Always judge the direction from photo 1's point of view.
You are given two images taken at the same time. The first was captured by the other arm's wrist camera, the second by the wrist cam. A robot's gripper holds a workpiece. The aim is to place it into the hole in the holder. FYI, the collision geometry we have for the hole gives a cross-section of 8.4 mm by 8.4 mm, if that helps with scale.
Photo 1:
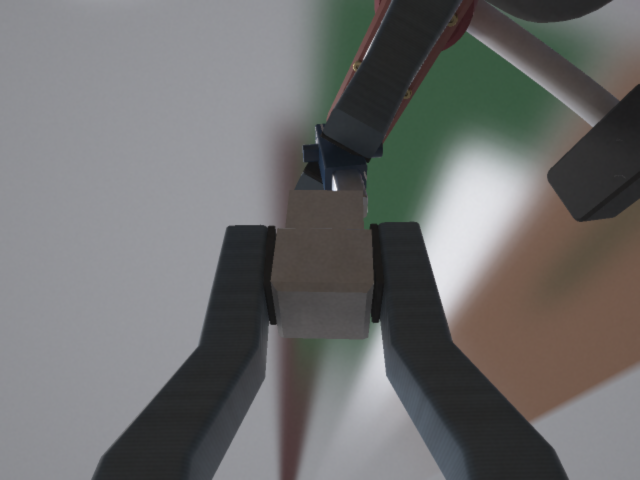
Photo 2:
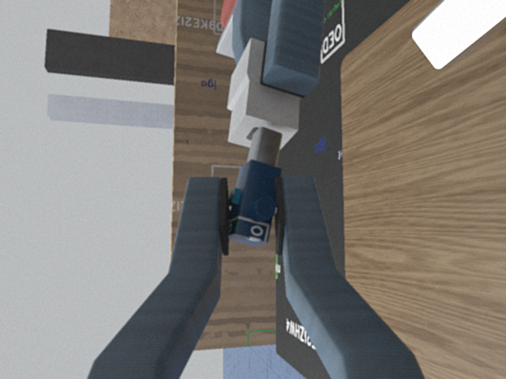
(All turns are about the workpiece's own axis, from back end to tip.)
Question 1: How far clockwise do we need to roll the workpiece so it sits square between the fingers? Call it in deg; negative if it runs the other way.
20
